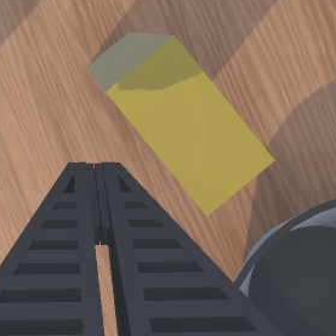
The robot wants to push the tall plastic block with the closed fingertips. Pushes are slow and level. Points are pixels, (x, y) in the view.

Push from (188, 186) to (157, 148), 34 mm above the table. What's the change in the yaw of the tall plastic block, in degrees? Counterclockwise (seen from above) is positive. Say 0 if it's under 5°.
-9
